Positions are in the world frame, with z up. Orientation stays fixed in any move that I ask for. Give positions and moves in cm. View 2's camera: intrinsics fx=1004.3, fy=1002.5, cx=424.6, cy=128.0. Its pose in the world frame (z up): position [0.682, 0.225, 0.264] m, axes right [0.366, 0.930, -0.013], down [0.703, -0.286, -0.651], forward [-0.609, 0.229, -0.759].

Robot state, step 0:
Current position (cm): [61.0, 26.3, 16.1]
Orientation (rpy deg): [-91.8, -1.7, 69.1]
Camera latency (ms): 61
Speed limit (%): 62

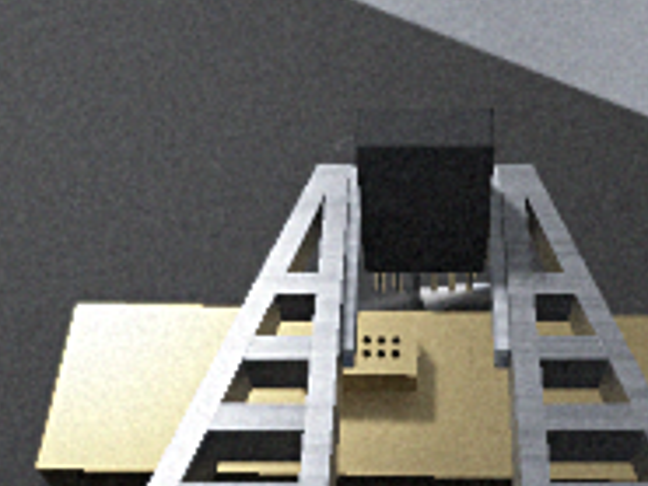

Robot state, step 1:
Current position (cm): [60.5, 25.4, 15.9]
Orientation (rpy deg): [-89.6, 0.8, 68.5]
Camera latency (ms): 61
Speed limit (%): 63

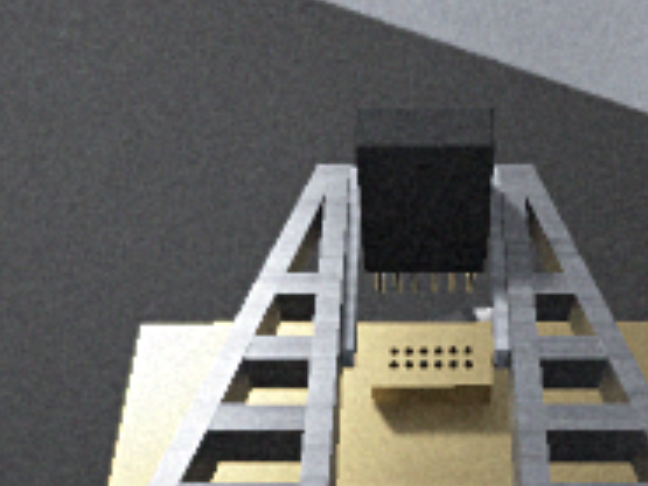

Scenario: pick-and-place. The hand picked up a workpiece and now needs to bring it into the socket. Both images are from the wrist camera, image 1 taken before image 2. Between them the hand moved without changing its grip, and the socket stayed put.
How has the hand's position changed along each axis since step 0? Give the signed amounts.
[-0.5, -0.9, -0.2]
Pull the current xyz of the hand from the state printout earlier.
[60.5, 25.4, 15.9]
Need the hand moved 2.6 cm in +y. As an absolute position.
[60.5, 28.0, 15.9]
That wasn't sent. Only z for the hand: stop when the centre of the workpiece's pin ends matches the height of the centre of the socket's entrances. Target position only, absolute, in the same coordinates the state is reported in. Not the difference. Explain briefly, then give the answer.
Now at [60.5, 25.4, 15.9]
Move by [0.0, 0.0, -3.2]
x: 60.5 + 0.0 = 60.5
y: 25.4 + 0.0 = 25.4
z: 15.9 - 3.2 = 12.7
=> [60.5, 25.4, 12.7]
